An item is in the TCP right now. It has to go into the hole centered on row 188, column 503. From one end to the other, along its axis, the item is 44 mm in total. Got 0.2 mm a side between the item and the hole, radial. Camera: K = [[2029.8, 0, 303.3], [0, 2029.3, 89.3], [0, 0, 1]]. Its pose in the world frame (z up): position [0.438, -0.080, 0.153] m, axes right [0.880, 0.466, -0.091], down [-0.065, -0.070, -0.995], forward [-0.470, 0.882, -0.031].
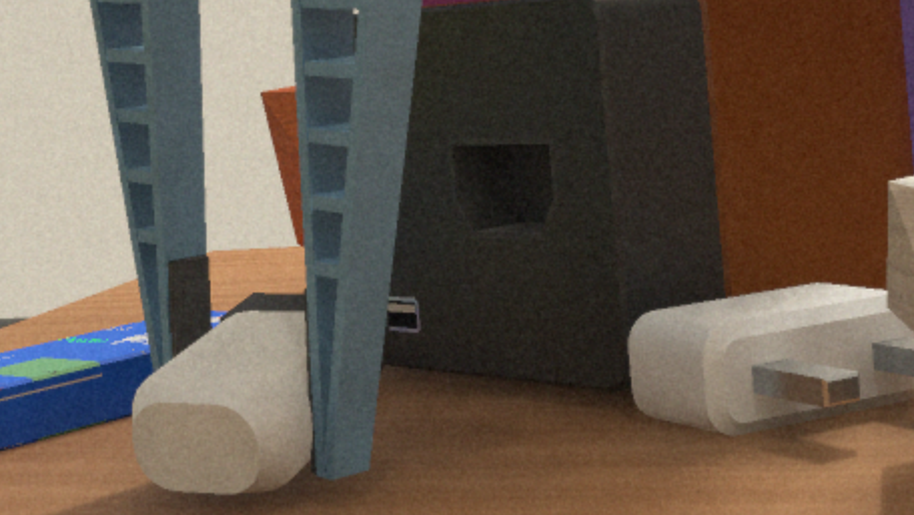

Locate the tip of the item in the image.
[324, 337]
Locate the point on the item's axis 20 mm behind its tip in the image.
[269, 384]
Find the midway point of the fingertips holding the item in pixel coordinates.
[261, 447]
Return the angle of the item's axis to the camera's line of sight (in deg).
31
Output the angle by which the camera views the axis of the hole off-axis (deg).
46
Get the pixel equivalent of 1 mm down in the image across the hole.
6.1
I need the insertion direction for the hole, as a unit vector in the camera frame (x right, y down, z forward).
[0.78, -0.09, 0.62]
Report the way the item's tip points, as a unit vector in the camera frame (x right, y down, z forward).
[0.40, -0.23, 0.89]
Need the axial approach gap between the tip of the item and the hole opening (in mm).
40
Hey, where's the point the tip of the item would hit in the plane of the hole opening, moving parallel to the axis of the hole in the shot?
[509, 297]
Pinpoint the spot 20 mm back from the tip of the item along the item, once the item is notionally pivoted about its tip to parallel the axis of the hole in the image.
[219, 360]
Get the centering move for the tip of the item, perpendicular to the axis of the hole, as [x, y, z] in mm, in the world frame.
[0.6, -0.3, 18.0]
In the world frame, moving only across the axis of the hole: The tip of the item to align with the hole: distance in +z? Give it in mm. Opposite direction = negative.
18
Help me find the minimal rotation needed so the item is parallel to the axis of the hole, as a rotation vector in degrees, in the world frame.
[-9, 4, -26]
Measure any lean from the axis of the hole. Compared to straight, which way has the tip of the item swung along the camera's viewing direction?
Away from the camera
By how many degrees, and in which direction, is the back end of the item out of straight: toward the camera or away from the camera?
24°, toward the camera
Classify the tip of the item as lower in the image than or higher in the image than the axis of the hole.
Lower
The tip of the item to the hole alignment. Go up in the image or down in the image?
Up
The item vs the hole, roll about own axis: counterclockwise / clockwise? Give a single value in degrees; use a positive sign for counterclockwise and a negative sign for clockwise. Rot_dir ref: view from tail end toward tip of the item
-5
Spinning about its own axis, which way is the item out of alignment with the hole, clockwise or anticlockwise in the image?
It's out clockwise.
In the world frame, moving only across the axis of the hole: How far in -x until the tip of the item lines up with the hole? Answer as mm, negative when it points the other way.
-1
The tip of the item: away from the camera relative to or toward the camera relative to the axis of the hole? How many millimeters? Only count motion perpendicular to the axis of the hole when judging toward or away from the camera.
4 mm away
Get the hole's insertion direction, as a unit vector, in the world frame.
[0.40, 0.92, 0.00]
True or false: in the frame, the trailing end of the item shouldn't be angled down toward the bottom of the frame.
True
